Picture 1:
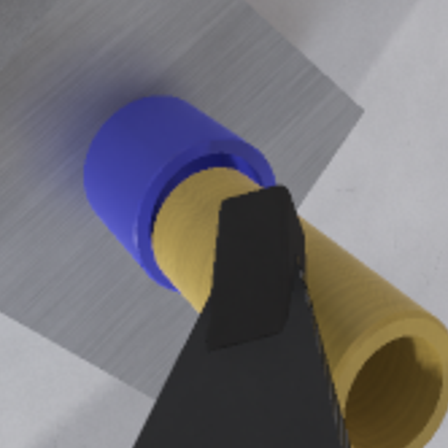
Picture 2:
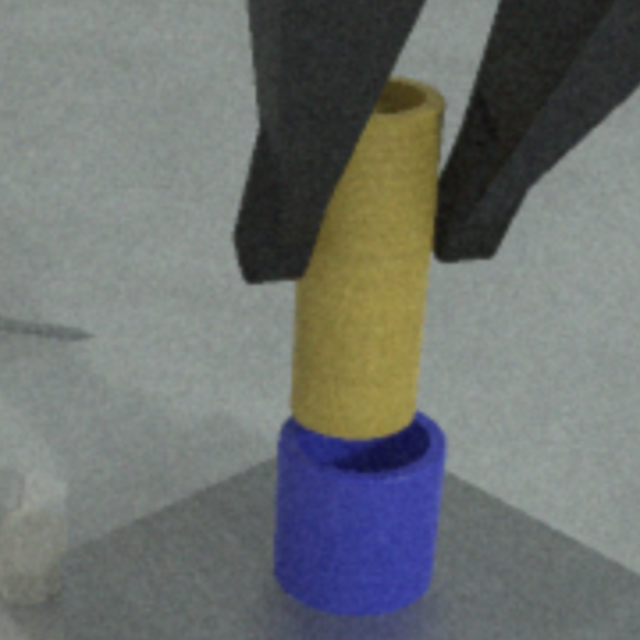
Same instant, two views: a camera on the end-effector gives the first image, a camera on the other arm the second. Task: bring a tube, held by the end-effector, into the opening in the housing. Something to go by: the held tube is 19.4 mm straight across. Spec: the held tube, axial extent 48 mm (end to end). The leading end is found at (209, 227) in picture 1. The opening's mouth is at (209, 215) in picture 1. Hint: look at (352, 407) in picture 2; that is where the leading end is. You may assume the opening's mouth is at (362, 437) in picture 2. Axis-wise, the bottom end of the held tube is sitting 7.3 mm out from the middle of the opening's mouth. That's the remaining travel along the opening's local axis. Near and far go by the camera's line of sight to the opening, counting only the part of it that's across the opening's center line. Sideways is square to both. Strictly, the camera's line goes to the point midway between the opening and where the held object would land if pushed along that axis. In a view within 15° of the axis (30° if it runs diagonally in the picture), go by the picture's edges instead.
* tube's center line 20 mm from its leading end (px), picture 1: (271, 283)
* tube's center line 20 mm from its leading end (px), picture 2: (360, 288)
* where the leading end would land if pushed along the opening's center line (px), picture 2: (349, 447)
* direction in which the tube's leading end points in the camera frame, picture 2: [0.02, 0.79, 0.61]
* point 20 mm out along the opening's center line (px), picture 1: (268, 267)
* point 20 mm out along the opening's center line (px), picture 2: (371, 323)
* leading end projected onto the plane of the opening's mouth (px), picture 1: (190, 209)
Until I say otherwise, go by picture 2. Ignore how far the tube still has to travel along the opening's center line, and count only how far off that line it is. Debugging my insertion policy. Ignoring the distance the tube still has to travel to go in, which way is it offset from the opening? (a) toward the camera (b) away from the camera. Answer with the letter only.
a
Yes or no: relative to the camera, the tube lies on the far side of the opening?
No
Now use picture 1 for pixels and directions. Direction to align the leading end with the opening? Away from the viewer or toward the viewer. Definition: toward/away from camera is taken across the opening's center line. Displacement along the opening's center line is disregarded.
away
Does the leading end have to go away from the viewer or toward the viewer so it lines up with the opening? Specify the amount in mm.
4 mm away
